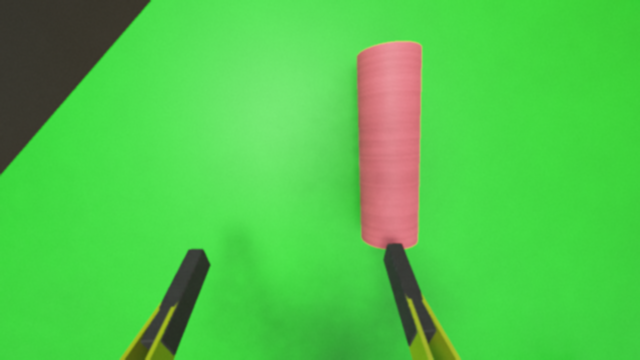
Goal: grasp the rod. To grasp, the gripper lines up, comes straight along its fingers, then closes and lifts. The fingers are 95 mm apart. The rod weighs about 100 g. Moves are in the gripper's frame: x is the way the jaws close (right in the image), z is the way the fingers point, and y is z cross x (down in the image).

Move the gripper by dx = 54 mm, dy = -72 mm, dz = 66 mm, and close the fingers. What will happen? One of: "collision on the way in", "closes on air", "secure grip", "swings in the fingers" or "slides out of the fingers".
secure grip

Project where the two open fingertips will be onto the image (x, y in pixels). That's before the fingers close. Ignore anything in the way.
[306, 84] and [464, 82]

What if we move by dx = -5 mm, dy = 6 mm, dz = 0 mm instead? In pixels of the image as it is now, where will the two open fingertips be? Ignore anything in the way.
[202, 263] and [374, 258]

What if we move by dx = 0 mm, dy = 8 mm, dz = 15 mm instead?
[220, 244] and [376, 240]
